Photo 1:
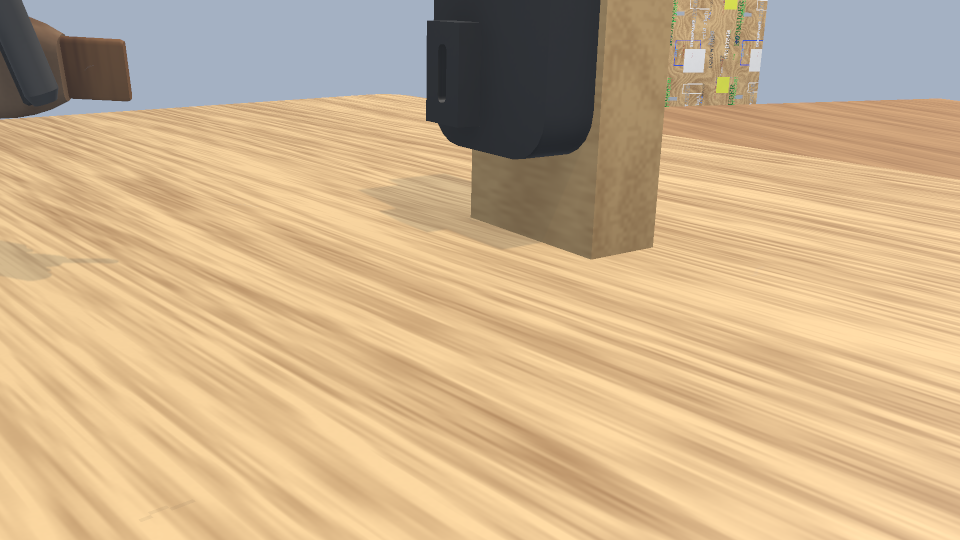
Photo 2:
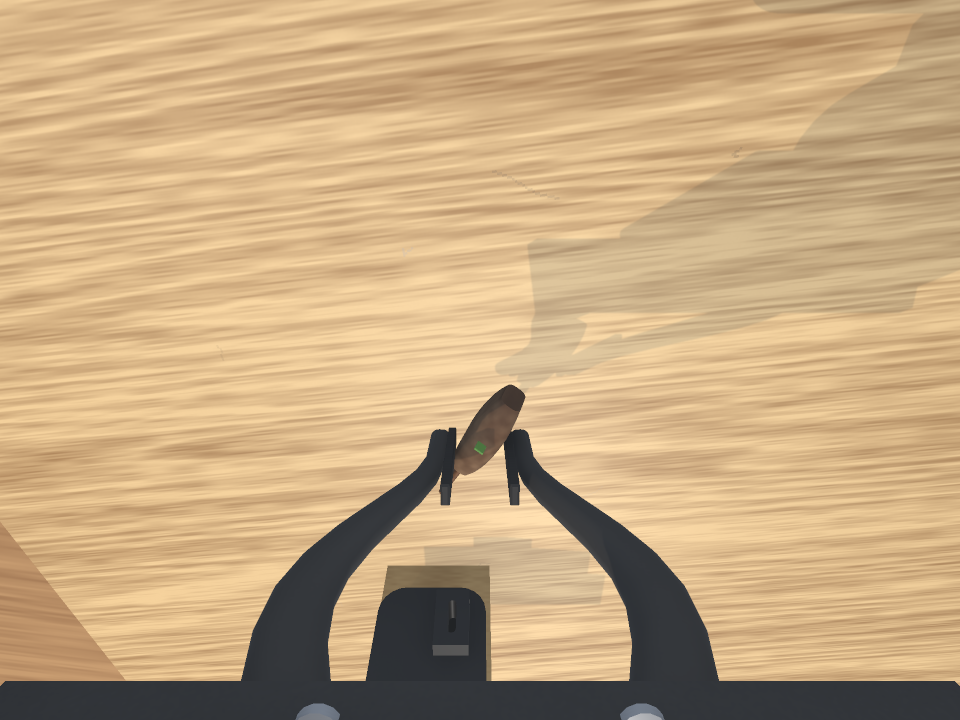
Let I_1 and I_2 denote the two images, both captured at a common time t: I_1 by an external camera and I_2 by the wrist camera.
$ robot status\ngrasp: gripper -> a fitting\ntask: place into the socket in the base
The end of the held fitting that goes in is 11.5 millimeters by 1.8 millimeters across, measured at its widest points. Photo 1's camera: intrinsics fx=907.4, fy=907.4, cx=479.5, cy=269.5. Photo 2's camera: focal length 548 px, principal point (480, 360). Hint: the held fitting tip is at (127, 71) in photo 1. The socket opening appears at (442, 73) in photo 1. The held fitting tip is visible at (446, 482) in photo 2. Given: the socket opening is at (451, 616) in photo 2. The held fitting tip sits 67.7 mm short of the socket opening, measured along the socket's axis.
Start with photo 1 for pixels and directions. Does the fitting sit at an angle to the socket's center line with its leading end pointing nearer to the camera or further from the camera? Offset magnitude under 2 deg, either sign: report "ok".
Nearer
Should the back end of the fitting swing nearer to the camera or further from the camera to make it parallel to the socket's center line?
Nearer
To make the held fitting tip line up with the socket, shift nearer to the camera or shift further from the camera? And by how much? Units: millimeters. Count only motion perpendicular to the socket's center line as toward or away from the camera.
Further, 0.1 mm
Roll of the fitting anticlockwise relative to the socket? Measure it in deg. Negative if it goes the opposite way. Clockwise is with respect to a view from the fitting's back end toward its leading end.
-17
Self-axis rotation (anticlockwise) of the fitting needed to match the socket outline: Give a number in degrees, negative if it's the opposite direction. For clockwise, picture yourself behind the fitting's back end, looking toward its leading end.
17
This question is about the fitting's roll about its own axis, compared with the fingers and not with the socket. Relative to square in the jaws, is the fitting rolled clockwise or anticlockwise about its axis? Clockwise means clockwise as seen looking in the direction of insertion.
Clockwise
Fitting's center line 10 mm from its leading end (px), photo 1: (69, 67)
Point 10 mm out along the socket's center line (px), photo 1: (403, 75)
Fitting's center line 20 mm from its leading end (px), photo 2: (480, 439)
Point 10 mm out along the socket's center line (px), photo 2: (451, 598)
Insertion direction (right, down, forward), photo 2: [0.00, 0.86, 0.51]
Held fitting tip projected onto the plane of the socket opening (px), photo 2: (452, 622)
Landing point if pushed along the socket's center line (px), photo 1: (441, 62)
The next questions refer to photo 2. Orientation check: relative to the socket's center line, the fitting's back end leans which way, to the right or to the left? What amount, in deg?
Right, 31 deg
